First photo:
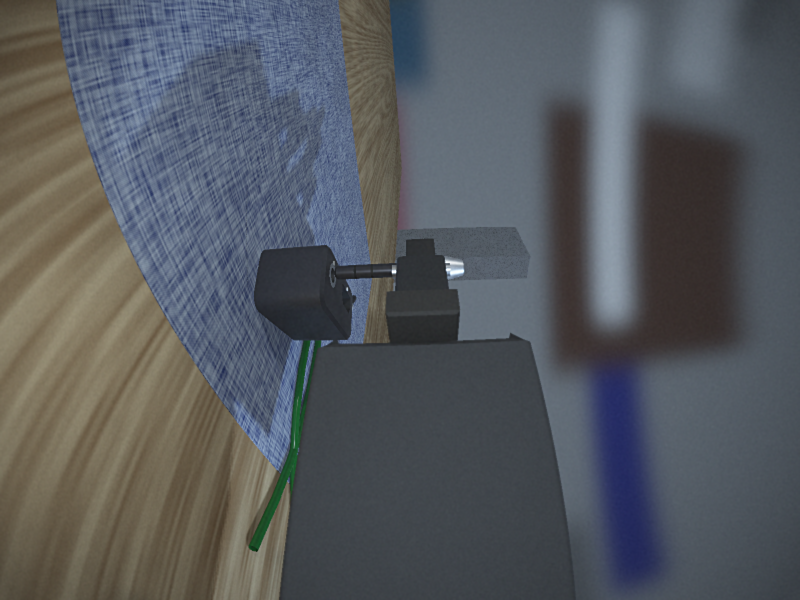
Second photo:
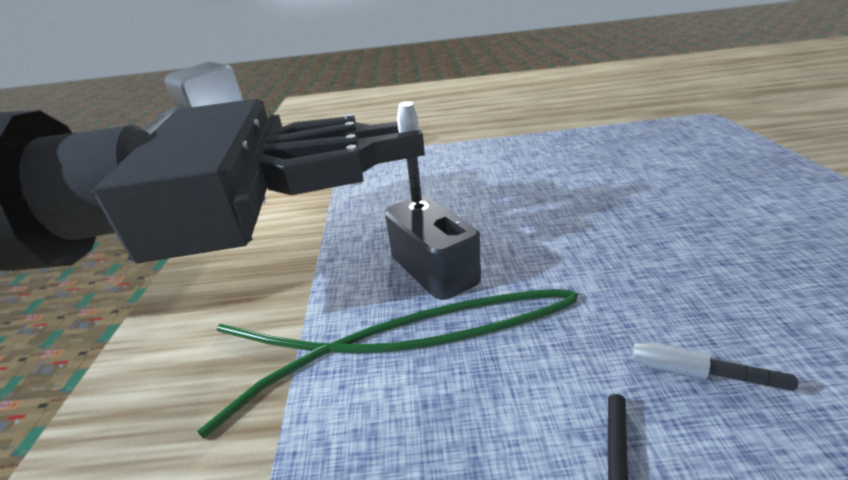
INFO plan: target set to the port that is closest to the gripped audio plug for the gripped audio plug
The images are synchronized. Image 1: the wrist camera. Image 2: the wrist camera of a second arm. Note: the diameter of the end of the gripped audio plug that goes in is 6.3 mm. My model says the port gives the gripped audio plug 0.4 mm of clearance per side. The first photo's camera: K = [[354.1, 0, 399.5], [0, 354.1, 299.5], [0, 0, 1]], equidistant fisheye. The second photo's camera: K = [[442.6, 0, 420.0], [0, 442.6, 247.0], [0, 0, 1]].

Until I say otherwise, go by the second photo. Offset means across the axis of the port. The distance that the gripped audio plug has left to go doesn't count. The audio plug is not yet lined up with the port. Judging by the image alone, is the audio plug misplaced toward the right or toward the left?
Toward the left

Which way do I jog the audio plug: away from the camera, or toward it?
toward

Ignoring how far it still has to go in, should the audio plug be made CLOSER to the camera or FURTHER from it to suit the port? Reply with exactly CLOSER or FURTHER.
CLOSER
